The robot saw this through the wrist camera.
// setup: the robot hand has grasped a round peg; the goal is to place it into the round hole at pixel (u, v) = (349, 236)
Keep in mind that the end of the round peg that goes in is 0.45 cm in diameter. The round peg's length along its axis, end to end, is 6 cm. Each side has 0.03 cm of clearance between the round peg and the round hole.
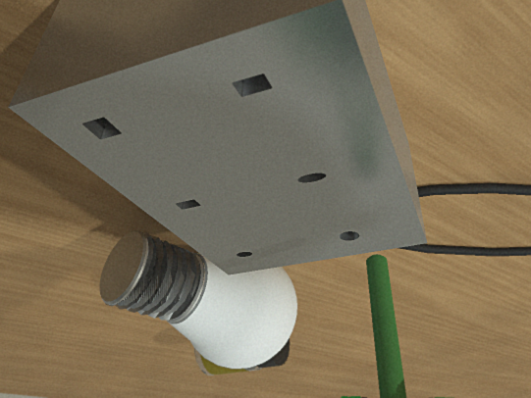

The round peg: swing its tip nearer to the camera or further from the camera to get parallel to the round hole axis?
Nearer

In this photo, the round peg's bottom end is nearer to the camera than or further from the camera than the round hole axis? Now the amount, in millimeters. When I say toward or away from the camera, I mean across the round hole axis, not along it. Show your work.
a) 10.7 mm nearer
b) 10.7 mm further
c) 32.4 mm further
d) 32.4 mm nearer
Tip at (376, 258), round hole at (349, 236)
Gap along the axis ≈ 11.0 mm
Pushed straight in, it lands at (371, 213)
Its miss has a component of 20.9 px nearer to the camera
Scale that way ≈ 1.96 px/mm
Offset = 20.9 / 1.96 = 10.7 mm
Answer: a
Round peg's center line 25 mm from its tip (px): (390, 376)
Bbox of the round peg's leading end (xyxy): [369, 254, 383, 262]
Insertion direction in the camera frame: [-0.01, -0.81, 0.58]
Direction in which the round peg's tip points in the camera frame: [0.02, -0.67, 0.74]
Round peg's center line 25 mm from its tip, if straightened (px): (390, 385)
